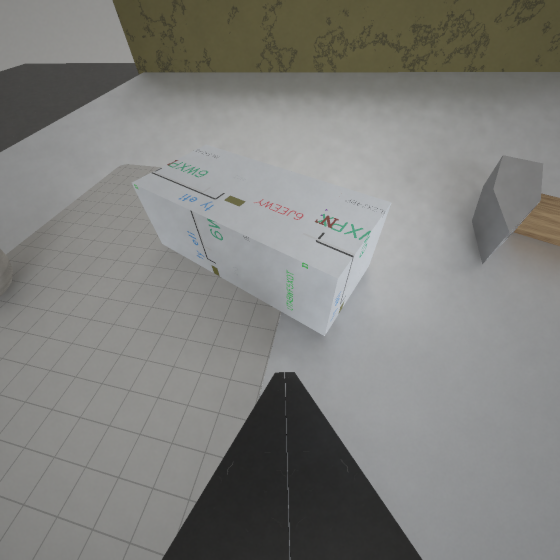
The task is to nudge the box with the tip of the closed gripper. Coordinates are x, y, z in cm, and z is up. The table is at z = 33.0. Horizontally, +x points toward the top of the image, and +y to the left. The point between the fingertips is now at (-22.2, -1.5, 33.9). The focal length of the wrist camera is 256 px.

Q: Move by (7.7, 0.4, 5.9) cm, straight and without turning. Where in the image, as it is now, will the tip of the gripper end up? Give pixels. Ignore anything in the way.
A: (275, 198)

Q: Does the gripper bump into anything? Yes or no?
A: Yes

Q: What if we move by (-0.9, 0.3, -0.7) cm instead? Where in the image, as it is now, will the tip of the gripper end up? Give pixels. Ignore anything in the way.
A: (279, 397)

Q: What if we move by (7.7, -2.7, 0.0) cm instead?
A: (320, 268)

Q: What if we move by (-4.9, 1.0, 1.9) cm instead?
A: (258, 493)
